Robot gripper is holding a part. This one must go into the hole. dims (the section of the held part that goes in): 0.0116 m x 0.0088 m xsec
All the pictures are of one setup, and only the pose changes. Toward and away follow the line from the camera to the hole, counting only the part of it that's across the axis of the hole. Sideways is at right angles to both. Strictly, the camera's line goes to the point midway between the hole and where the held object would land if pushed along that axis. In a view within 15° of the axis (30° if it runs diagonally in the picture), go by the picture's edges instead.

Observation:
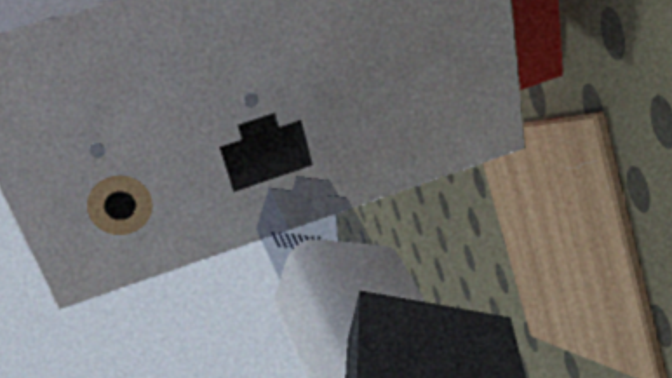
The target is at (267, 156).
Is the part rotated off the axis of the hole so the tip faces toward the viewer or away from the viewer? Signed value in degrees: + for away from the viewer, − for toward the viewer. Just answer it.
-7.7
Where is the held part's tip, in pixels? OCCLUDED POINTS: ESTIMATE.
(301, 212)
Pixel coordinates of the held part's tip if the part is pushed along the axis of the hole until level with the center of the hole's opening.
(280, 177)

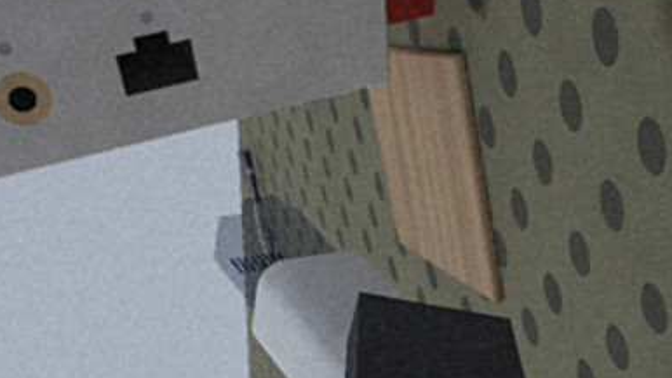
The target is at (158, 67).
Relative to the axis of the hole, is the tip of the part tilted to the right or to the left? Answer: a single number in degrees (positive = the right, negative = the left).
-11.0
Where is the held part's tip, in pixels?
(254, 232)
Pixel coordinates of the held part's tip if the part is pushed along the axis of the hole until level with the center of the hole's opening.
(176, 64)

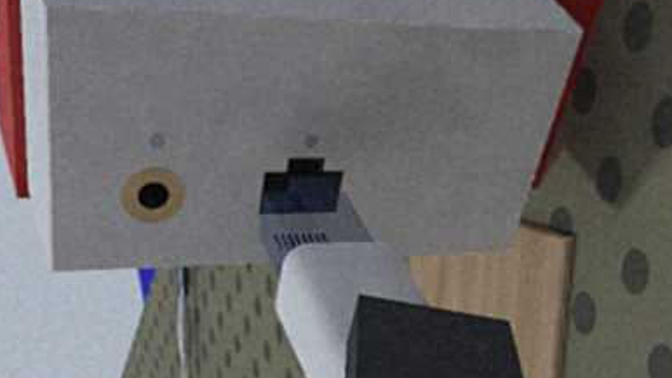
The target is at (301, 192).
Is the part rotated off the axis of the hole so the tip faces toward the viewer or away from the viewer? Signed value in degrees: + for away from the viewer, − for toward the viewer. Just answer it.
0.0
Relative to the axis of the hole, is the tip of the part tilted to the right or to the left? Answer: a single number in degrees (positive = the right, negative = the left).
0.0
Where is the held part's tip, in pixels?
(301, 211)
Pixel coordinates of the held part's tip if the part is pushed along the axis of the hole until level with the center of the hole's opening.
(279, 169)

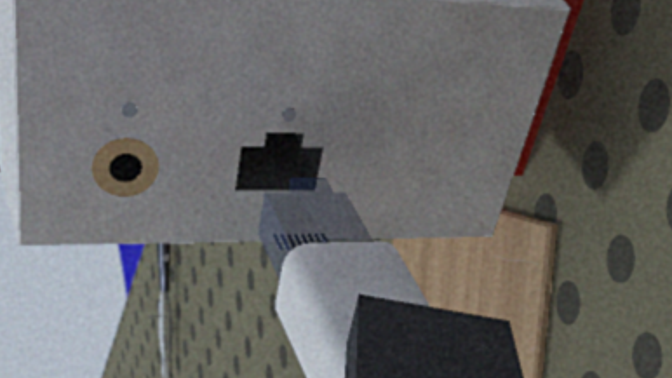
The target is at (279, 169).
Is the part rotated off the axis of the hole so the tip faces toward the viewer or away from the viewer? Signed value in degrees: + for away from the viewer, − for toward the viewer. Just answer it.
0.0
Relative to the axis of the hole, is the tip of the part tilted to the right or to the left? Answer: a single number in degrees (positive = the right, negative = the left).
0.0
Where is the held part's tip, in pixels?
(301, 211)
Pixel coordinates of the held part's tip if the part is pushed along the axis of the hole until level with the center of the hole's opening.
(279, 169)

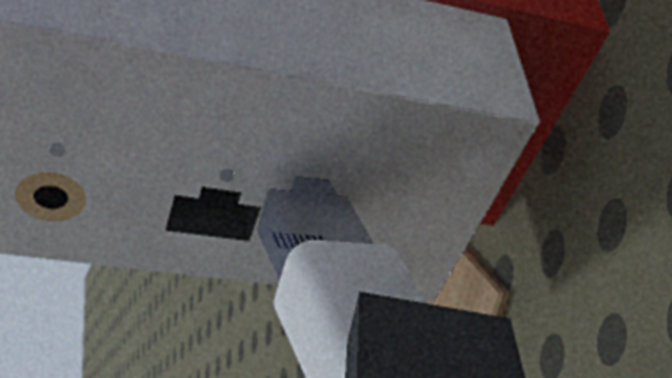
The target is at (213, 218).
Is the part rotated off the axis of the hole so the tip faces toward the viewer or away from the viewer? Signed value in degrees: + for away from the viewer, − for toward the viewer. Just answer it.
10.1
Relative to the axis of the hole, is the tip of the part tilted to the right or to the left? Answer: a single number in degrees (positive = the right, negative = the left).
-11.1
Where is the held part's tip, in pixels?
(301, 212)
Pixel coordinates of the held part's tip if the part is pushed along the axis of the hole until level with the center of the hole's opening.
(298, 192)

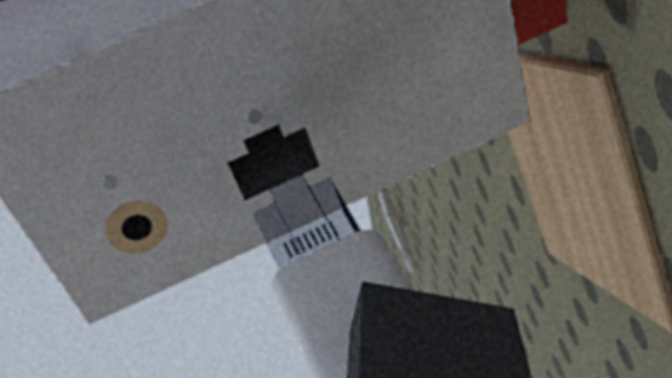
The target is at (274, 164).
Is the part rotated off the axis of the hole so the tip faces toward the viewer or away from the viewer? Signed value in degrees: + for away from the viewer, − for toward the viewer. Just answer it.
-0.3
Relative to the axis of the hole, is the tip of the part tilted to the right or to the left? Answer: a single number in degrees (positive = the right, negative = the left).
-0.2
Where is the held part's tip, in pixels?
(298, 212)
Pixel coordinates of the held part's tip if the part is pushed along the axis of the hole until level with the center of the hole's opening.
(273, 164)

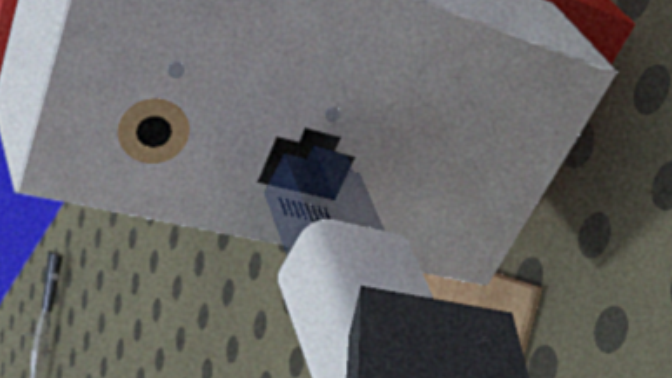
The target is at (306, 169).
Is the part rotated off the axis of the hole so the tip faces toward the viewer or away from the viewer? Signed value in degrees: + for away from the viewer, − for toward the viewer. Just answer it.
-5.2
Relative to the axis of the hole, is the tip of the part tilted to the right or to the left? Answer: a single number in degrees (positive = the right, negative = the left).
4.7
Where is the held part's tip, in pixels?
(311, 181)
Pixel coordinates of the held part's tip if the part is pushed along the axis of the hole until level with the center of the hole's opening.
(305, 169)

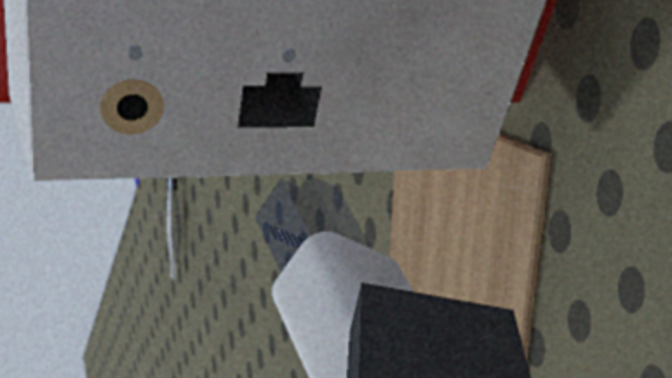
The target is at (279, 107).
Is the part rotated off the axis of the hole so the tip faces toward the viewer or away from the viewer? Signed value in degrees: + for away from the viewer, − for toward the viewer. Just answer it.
5.1
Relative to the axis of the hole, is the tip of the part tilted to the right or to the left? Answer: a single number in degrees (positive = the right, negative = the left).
-2.4
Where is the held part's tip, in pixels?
(301, 212)
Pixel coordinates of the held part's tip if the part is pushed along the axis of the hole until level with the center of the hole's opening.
(257, 111)
